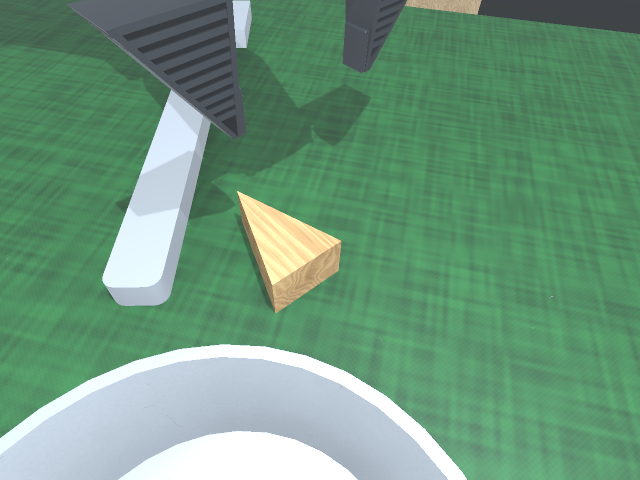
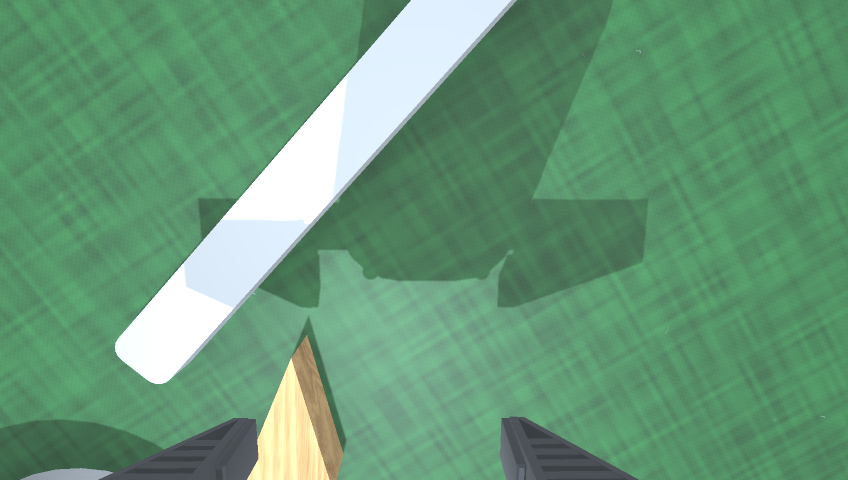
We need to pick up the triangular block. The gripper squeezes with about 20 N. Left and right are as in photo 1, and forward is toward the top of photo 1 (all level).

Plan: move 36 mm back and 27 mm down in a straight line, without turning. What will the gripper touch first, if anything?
Nothing
